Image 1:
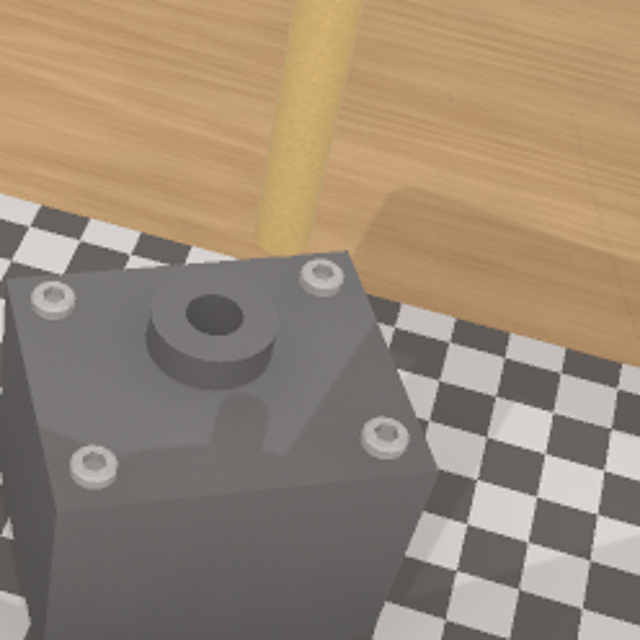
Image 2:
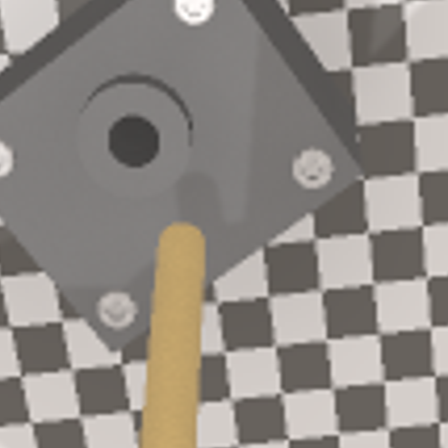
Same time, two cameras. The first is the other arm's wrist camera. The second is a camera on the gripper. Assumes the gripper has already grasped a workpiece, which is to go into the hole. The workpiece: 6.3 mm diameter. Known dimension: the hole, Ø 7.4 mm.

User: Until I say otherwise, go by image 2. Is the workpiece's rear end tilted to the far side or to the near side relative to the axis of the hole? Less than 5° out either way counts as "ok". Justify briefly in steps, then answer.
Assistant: Leading end at (182, 244)
30 mm back along its center line: (173, 361)
If it were straight, that would be at (169, 325)
The difference has a component of 35.7 px to the far side
At about 7.86 px/mm, that's 35.7 / 7.86 = 4.5 mm
Its rear end leans asin(4.5 / 30) = 9° that way, so its leading end points to the near side
So: far side
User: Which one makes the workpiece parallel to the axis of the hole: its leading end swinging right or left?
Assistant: right
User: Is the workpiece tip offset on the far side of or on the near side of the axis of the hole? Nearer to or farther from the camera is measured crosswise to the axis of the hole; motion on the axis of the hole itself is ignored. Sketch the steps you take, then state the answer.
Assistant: Image 2: leading end at (182, 244), hole at (134, 141)
Image 1: leading end at (282, 234), hole at (214, 314)
Let g be the gap along the axis, d the offset away from image 2's camera, and s the offset to the right in image 2
s ≈ 9.4 mm
In image 2 it looks 10.9 mm out along the axis: 0.27 g + 0.96 d - 0.07 s = 10.9
In image 1 it looks 10.1 mm out along the axis: 0.72 g - 0.61 d - 0.33 s = 10.1
Solving: g = 23.0 mm, d = 5.6 mm
So: far side
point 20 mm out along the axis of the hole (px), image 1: (239, 193)
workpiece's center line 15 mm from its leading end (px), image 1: (301, 139)
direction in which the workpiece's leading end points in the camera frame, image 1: [0.02, 0.47, 0.88]
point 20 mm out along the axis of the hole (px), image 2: (123, 181)
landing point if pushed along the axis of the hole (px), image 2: (189, 194)
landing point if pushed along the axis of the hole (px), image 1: (249, 375)
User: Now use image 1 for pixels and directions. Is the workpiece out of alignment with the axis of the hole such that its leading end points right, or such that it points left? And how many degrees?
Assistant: 1° right
